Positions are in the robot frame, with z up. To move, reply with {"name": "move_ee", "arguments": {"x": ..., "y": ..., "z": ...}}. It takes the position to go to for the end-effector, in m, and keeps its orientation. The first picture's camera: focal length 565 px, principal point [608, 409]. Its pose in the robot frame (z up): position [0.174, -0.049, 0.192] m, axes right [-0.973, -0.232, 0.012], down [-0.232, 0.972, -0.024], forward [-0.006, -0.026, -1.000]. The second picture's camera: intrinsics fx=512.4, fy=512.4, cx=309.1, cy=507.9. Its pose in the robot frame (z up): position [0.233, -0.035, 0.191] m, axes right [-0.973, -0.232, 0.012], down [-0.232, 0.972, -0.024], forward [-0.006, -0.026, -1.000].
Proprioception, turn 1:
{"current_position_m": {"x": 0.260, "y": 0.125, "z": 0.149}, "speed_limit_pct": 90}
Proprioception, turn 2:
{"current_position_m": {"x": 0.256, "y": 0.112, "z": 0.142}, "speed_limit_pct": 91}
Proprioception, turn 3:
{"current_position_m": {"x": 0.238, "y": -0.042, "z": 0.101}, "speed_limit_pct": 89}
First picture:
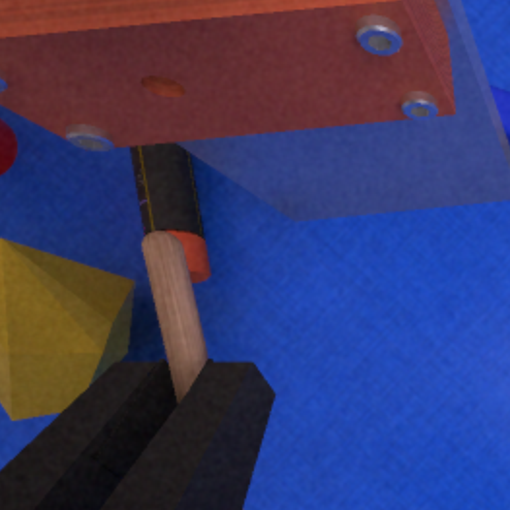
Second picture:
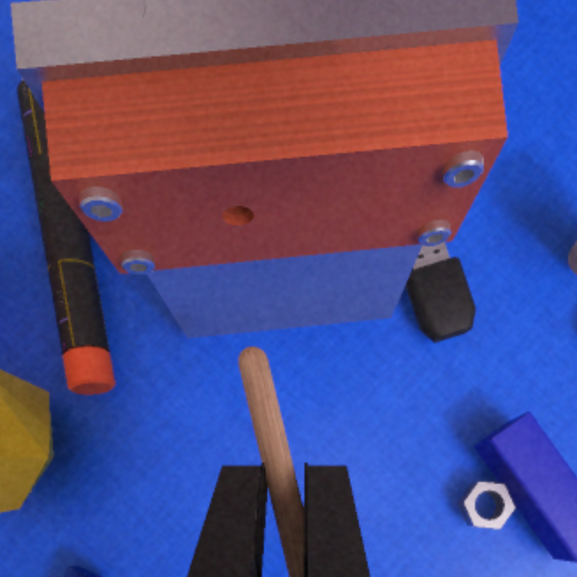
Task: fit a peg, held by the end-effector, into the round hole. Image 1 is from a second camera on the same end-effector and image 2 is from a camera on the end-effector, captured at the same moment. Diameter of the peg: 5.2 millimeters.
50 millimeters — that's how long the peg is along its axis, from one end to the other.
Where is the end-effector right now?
{"x": 0.238, "y": -0.042, "z": 0.101}
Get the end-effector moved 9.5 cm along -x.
{"name": "move_ee", "arguments": {"x": 0.143, "y": -0.042, "z": 0.101}}
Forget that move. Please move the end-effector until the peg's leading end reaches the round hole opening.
{"name": "move_ee", "arguments": {"x": 0.246, "y": -0.066, "z": 0.097}}
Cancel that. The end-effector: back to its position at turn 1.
{"name": "move_ee", "arguments": {"x": 0.260, "y": 0.125, "z": 0.149}}
